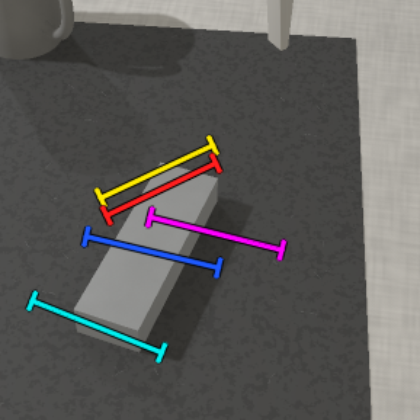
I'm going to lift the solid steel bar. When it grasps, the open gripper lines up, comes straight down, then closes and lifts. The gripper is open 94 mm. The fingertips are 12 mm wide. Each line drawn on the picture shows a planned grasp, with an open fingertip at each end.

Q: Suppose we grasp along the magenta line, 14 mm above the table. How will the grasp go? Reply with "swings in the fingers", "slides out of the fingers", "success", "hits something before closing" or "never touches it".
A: hits something before closing
